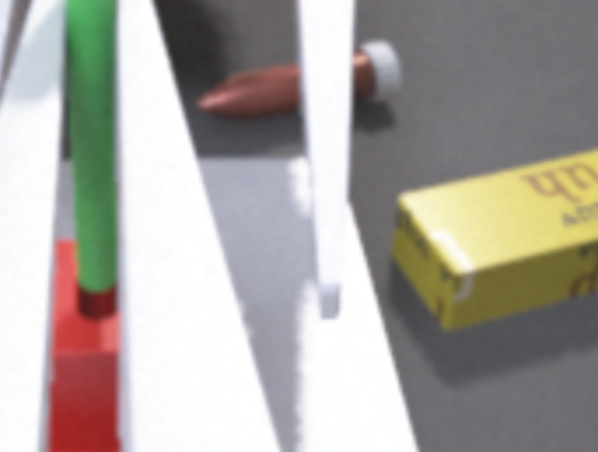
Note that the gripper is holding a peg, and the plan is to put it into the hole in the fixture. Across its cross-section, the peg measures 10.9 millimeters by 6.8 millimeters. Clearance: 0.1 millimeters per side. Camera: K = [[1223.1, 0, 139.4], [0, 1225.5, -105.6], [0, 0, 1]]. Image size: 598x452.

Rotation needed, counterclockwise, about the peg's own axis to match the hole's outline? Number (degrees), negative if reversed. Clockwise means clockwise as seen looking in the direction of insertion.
1

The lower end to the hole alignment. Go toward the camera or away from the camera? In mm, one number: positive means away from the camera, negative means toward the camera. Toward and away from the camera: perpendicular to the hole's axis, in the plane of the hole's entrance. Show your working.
Lower end at (98, 265), hole at (98, 292)
Gap along the axis ≈ 6.9 mm
Pushed straight in, it lands at (97, 297)
Its miss has a component of 5.2 px toward the camera
Scale that way ≈ 4.64 px/mm
Offset = 5.2 / 4.64 = 1.1 mm
Answer: 1.1

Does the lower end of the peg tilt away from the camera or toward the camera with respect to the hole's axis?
Away

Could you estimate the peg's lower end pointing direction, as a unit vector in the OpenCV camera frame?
[0.00, 0.84, 0.54]
